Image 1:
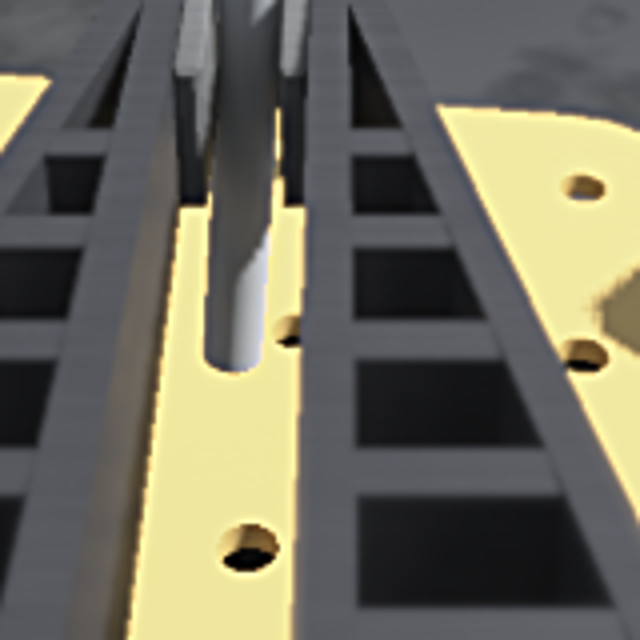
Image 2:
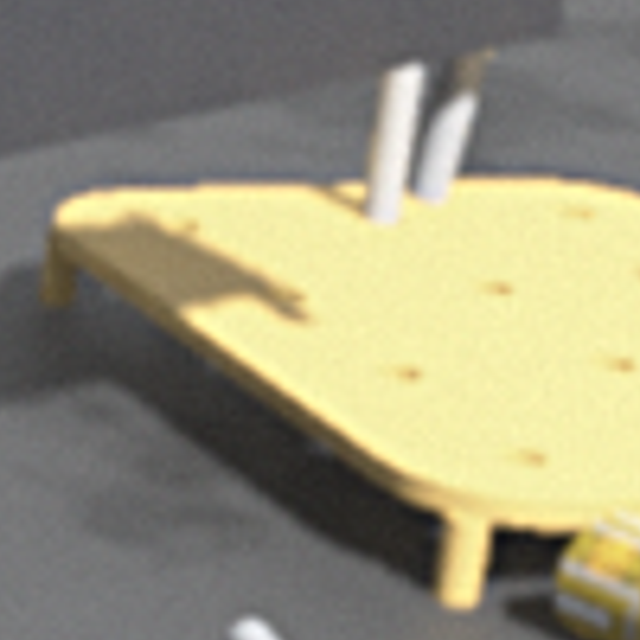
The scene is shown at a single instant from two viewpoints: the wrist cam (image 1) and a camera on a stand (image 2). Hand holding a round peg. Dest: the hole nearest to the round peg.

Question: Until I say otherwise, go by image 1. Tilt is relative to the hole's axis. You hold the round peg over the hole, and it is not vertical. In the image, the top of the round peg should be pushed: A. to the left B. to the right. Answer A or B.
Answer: A

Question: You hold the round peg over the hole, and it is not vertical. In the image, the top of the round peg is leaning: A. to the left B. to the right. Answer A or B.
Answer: B

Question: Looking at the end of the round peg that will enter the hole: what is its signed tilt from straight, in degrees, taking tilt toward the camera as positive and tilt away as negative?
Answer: 5°

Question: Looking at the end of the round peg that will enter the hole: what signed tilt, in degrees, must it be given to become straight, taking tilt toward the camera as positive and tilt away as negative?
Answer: -5°

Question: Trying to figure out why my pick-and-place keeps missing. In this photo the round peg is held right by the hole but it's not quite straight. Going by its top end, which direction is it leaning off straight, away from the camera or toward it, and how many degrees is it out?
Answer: Away from the camera, 5°

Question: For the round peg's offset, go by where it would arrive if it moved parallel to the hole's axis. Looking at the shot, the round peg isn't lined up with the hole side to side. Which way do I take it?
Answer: Right

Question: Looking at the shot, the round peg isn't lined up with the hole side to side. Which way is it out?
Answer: Left
